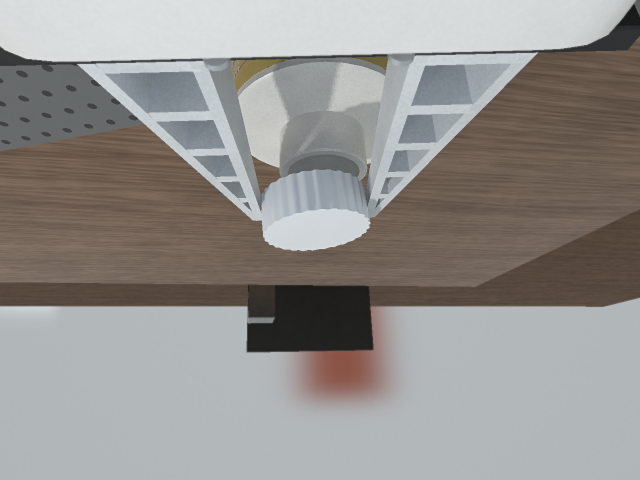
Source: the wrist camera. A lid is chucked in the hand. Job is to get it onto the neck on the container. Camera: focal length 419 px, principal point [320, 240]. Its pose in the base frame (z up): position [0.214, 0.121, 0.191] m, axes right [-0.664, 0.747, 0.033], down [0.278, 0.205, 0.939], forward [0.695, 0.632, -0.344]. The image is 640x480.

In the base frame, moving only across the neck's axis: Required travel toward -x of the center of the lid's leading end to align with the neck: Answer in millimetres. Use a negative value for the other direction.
0.8

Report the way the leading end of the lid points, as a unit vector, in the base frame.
[0.07, -0.06, -1.00]

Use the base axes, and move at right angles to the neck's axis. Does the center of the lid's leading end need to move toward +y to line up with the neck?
yes
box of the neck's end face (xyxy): [281, 150, 365, 192]

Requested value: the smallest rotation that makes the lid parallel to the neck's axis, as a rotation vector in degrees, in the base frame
[3, 4, 0]
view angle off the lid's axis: 63 deg

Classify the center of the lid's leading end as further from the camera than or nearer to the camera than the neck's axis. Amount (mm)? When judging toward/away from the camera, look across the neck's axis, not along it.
nearer, 3.4 mm
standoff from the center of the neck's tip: 12.1 mm
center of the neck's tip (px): [323, 173]
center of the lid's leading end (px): [312, 196]

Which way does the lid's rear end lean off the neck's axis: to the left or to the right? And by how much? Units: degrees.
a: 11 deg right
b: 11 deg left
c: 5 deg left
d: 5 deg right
d

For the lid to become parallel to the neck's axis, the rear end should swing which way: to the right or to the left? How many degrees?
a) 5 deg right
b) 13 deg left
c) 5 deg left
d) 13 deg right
c
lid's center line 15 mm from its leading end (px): [316, 230]
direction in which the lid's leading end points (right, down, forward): [-0.12, -0.93, 0.35]
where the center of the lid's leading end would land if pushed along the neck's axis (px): [311, 170]

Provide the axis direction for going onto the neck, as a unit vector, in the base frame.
[0.00, 0.00, -1.00]

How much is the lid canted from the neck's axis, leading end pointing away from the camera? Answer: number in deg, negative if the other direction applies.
1
